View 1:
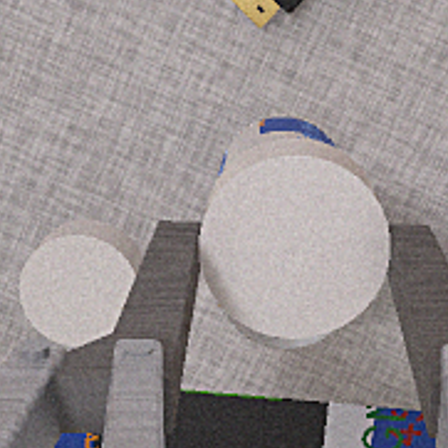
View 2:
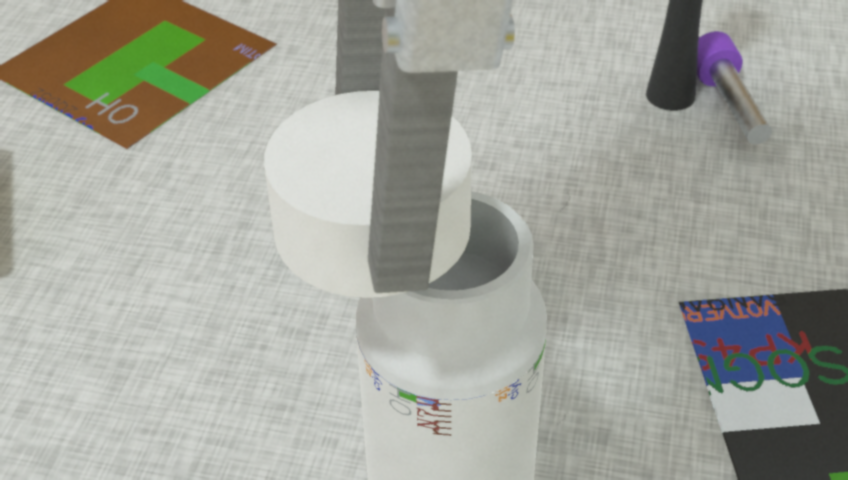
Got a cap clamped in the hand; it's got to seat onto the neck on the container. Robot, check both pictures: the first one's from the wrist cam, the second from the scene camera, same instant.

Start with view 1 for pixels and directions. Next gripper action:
Move the cap 2 mm left and 15 mm farther from the camera. Then guide it straight on.
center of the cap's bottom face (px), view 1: (292, 223)
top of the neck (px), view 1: (286, 282)
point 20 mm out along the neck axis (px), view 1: (287, 315)
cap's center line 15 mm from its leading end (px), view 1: (294, 244)
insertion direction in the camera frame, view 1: [-0.01, -0.27, 0.96]
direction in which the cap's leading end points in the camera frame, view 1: [-0.01, -0.27, 0.96]
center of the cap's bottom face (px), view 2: (372, 227)
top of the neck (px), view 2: (451, 241)
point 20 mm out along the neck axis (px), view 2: (451, 162)
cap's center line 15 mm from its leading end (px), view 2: (368, 167)
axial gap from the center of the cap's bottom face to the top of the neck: 6 mm
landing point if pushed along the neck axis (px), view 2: (373, 248)
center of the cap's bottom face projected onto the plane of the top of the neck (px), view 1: (292, 216)
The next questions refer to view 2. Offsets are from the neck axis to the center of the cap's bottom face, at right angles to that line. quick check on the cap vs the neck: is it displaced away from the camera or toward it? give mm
toward the camera, 1 mm
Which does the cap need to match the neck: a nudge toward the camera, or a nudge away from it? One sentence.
It needs a nudge away from the camera.
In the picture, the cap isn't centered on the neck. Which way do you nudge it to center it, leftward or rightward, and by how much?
Rightward, 15 mm
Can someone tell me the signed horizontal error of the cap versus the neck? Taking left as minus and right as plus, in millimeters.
-15 mm
